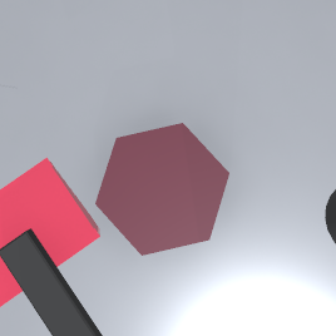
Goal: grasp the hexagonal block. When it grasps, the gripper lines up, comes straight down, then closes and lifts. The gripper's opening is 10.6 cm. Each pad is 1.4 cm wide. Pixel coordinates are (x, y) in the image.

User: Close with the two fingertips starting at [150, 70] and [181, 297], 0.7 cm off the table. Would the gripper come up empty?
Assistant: No.
